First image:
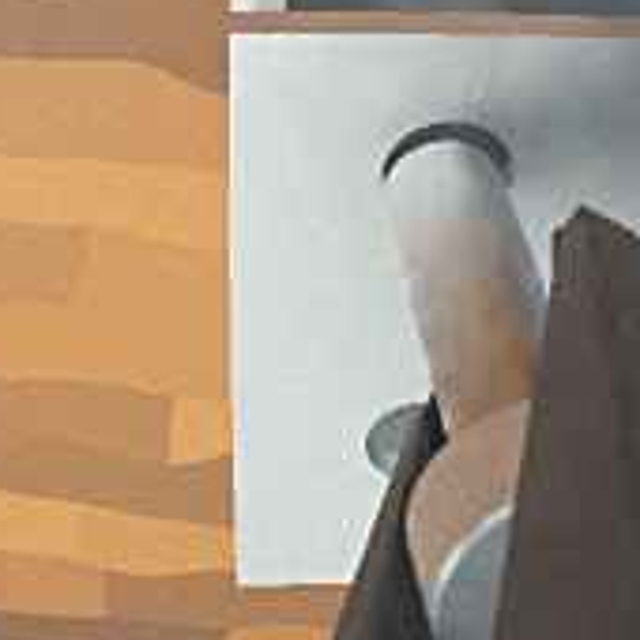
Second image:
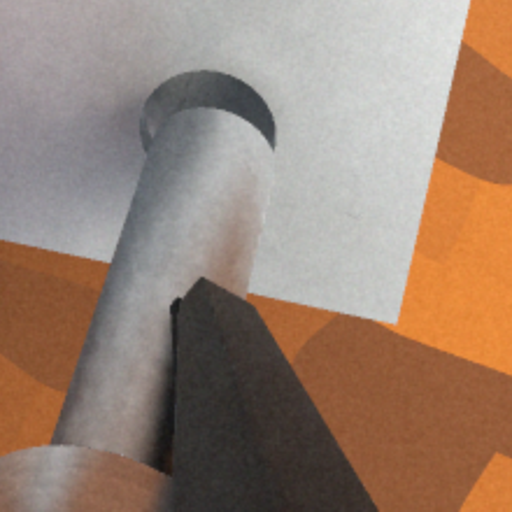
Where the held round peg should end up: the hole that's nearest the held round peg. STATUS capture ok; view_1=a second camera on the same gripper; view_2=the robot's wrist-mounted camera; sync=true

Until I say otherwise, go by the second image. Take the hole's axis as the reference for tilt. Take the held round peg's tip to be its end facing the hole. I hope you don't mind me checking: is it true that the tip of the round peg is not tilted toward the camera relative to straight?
No
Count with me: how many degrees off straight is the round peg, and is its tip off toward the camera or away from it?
8 degrees, toward the camera.
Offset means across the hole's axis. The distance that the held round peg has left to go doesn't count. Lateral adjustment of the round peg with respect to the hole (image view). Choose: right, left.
Left
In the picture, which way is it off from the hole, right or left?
right
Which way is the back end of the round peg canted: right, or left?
It's canted left.
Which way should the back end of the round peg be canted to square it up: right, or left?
It should be canted right.
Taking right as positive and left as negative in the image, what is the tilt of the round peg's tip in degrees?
5°
